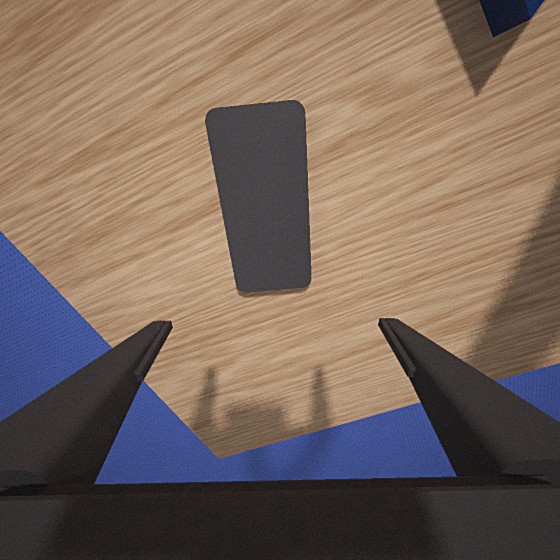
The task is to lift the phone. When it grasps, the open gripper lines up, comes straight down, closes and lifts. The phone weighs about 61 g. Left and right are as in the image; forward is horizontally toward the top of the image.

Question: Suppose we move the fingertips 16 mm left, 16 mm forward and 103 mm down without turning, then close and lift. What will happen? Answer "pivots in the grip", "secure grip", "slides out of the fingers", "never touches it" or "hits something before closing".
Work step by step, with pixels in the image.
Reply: Open fingertips: (193, 229) and (317, 229)
Their height above the table: 5 mm
Way in: clear.
The fingers overlap it by 3 mm from their tips.
Width at the pads: 66 mm
Once gripped, the pads press on it head-on.
Weight: about 61 g
Center of mass: (265, 210), 15 mm horizontally from the middle of where it's gripped
The pads can hold that.
Answer: secure grip

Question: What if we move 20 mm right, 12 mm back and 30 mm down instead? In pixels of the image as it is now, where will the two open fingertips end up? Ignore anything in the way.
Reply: (227, 309) and (390, 308)

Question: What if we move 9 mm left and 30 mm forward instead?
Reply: (137, 266) and (369, 264)

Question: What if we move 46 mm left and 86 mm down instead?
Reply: (150, 256) and (279, 255)
